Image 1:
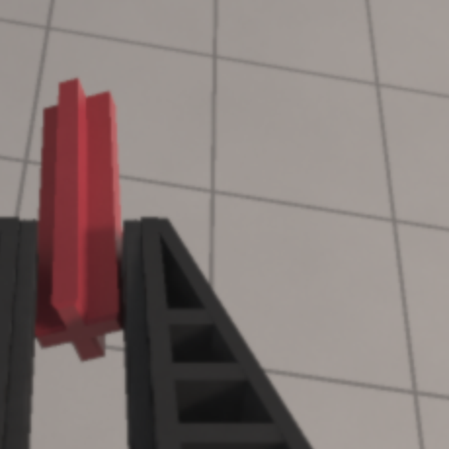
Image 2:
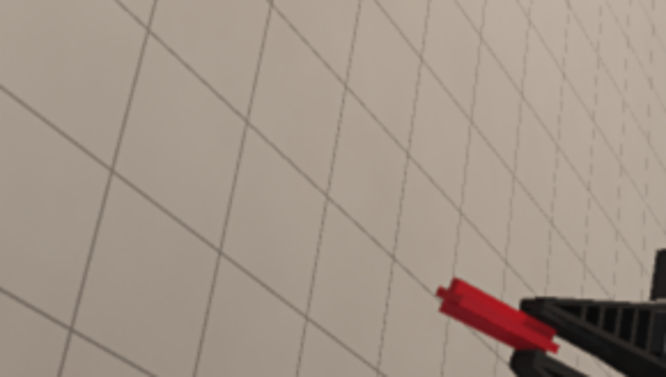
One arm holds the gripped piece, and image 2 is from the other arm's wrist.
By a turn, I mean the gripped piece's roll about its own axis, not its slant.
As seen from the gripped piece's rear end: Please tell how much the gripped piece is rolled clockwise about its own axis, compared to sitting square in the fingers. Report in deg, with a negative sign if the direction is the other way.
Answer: -19

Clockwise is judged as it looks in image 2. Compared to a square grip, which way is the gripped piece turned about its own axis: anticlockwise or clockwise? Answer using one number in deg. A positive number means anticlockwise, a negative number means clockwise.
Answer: -19
